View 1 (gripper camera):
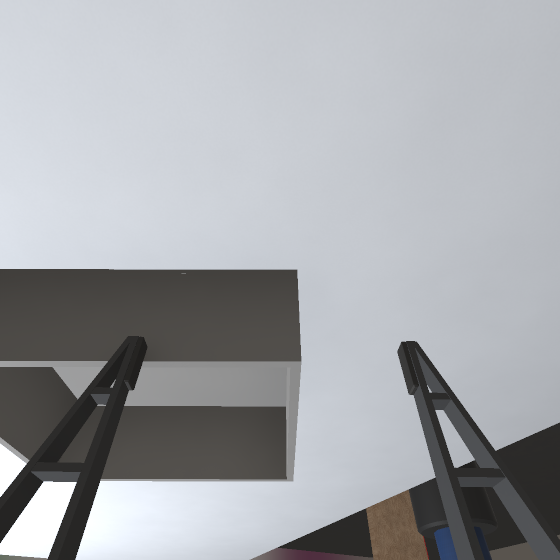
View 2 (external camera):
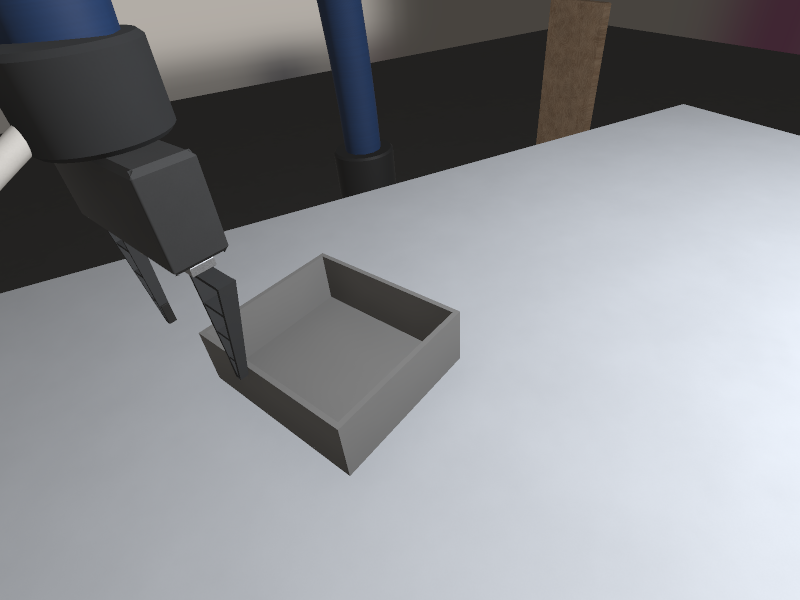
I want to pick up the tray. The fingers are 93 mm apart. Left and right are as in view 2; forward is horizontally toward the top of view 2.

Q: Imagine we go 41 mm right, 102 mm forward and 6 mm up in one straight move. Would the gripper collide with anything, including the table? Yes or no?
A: Yes
